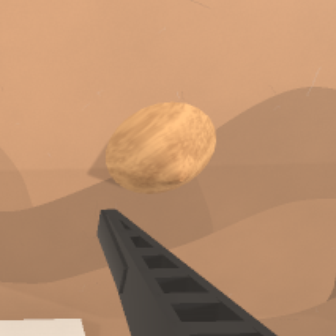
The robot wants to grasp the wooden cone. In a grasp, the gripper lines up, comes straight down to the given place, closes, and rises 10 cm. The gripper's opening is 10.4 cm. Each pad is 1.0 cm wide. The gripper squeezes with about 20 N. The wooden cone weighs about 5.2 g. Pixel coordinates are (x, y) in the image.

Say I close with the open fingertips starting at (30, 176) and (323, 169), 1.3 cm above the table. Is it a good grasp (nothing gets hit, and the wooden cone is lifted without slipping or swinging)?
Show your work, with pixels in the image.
Way in: clear.
The fingers overlap it by 0.5 cm from their tips.
They meet a corner or a slope.
That's too steep for friction to hold.
Answer: No
